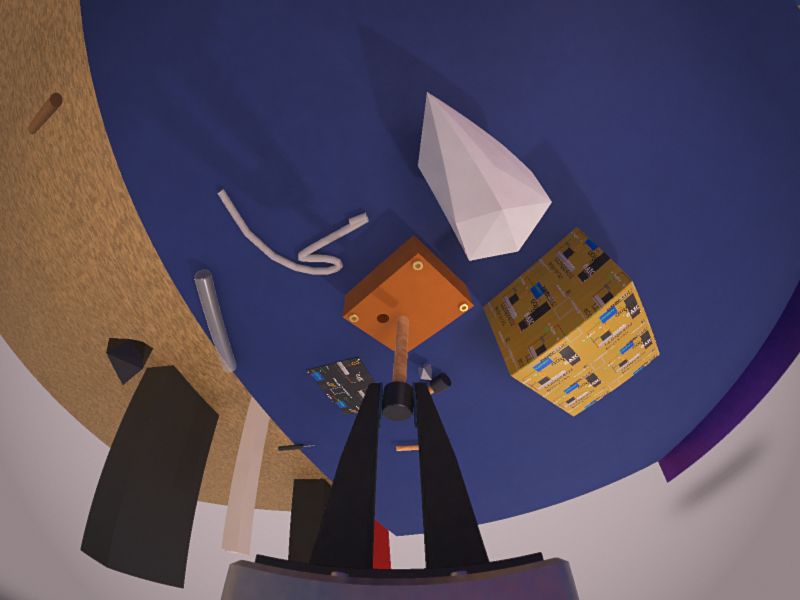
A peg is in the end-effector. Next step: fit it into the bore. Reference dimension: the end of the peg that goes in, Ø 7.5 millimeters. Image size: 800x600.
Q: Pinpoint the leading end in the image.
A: (403, 319)
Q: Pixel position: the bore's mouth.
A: (382, 318)
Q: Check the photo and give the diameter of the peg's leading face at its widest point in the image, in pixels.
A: 11
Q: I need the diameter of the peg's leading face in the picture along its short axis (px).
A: 9
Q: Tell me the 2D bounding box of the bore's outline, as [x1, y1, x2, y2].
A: [376, 313, 389, 323]
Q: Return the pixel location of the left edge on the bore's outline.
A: (376, 319)
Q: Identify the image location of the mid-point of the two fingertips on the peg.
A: (397, 386)
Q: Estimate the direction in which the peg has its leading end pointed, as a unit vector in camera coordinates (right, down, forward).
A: [0.05, -0.60, 0.80]
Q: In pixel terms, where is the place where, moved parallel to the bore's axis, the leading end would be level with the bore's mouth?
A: (402, 311)
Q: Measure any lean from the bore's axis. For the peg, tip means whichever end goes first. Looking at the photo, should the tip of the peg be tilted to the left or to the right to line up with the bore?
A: To the left.
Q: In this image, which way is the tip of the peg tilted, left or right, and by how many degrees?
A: Right, 7 degrees
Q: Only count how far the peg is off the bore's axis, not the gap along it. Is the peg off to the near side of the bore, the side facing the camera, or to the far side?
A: near
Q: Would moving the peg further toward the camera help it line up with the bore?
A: No
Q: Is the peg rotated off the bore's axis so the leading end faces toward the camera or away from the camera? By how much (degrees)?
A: 2° away
